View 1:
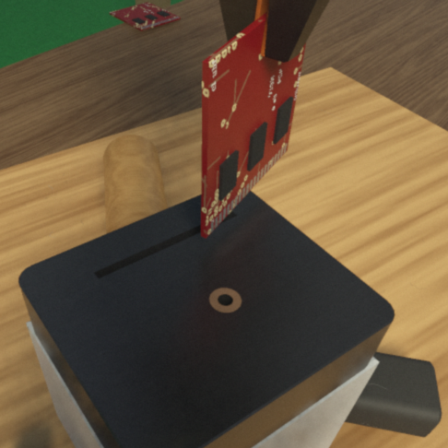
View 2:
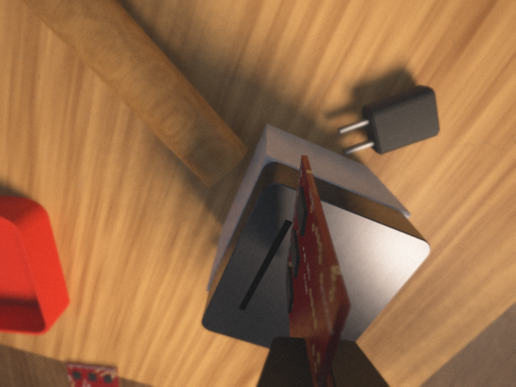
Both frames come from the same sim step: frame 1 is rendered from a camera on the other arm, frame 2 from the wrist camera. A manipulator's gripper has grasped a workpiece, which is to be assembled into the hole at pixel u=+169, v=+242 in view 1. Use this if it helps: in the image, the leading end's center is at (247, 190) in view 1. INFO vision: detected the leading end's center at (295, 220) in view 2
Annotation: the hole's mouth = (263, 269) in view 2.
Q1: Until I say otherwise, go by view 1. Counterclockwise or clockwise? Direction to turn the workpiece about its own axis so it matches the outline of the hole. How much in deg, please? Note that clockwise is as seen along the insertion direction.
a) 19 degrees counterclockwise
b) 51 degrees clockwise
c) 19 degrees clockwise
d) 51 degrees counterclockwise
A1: c
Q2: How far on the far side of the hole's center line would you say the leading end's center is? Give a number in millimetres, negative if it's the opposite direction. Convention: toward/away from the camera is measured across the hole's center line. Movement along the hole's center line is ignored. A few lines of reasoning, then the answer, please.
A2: View 1: leading end at (247, 190), hole at (169, 242)
View 2: leading end at (295, 220), hole at (263, 269)
Let g be the gap along the axis, d the offset away from view 1's camera, and s the offset to the right in view 1
s ≈ 20.5 mm
In view 1 it looks 15.3 mm out along the axis: 0.73 g + 0.68 d - 0.07 s = 15.3
In view 2 it looks -15.1 mm out along the axis: 0.65 g - 0.67 d - 0.35 s = -15.1
Solving: g = 6.3 mm, d = 17.9 mm
So: 17.9
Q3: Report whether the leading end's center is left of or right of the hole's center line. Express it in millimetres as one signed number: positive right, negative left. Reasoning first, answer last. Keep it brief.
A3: Leading end at (247, 190), hole at (169, 242)
Gap along the axis ≈ 6.3 mm
Pushed straight in, it lands at (244, 207)
Its miss has a component of 71.2 px right
Scale that way ≈ 3.47 px/mm
Offset = 71.2 / 3.47 = 20.5 mm
So: 20.5
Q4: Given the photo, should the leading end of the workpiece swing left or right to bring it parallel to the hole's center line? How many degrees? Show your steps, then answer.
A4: Leading end at (247, 190)
30 mm back along its center line: (257, 96)
If it were straight, that would be at (262, 91)
The difference has a component of 5.7 px left
At about 4.14 px/mm, that's 5.7 / 4.14 = 1.4 mm
Its back end leans asin(1.4 / 30) = 3° that way, so its leading end points right
So: left, 3 degrees
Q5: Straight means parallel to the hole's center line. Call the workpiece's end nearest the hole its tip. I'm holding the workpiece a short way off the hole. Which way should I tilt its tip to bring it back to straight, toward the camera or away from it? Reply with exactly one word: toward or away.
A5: toward
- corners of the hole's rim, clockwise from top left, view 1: (93, 272), (231, 210), (237, 215), (98, 278)
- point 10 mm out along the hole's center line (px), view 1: (170, 214)
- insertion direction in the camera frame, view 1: [-0.02, 0.67, 0.74]
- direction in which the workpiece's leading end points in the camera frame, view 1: [0.03, 0.61, 0.79]
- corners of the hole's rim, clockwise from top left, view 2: (285, 219), (292, 222), (244, 310), (238, 308)
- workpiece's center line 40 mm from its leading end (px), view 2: (311, 342)
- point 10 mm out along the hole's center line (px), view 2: (262, 288)
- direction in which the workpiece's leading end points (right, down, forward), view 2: [0.02, -0.51, 0.86]
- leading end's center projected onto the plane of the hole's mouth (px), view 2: (293, 210)
